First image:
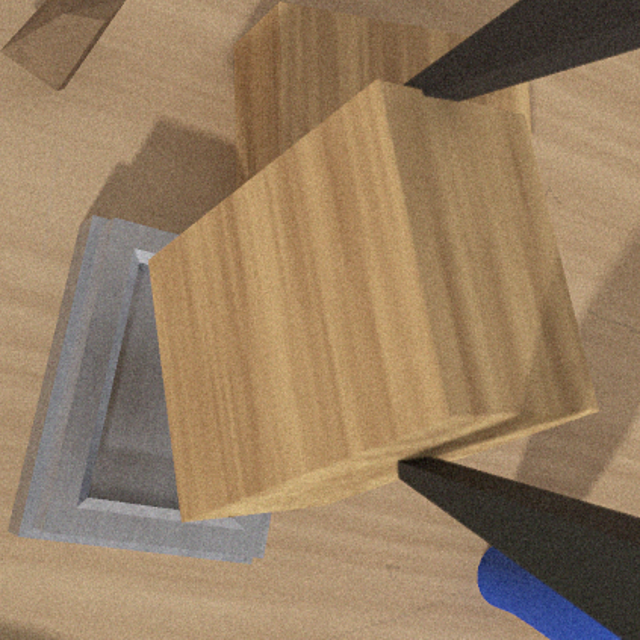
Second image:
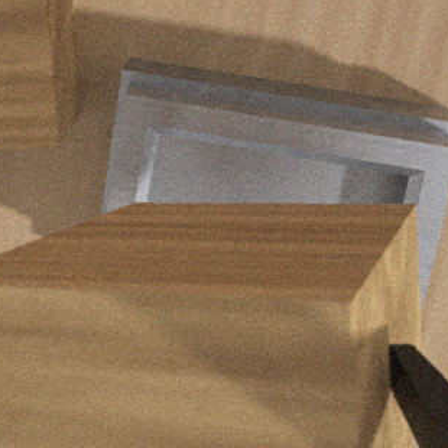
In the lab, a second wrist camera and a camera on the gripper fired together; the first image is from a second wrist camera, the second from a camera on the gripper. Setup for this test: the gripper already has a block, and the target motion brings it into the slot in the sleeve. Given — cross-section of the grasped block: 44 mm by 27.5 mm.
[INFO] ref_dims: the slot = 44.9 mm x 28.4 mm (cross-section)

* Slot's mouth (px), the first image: (190, 390)
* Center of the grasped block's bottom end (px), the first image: (236, 385)
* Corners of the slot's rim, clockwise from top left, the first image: (142, 260), (278, 295), (237, 518), (90, 498)
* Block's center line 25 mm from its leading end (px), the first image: (320, 340)
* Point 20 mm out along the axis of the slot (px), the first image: (225, 386)
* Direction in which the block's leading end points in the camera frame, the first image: [-0.65, 0.35, 0.68]
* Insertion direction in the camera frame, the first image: [-0.51, 0.13, 0.85]
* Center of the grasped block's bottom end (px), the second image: (270, 290)
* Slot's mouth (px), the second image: (267, 231)
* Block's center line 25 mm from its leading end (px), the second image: (229, 330)
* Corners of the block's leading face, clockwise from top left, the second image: (134, 202), (416, 203), (424, 389), (142, 366)
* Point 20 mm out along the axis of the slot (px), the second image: (269, 275)
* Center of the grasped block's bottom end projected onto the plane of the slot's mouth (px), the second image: (267, 231)
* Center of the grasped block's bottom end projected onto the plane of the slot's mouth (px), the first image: (190, 390)
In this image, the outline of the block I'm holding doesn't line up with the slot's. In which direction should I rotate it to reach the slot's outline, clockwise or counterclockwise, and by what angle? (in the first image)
Clockwise, 14°.
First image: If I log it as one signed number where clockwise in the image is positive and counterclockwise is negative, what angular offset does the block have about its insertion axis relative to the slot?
-14°
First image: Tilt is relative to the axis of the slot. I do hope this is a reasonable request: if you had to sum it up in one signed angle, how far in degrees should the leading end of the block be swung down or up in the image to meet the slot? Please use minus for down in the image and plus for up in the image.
+12°
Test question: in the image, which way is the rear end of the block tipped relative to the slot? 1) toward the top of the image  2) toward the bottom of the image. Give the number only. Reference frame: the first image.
1
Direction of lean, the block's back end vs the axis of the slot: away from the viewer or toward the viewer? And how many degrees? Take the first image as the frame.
13° away
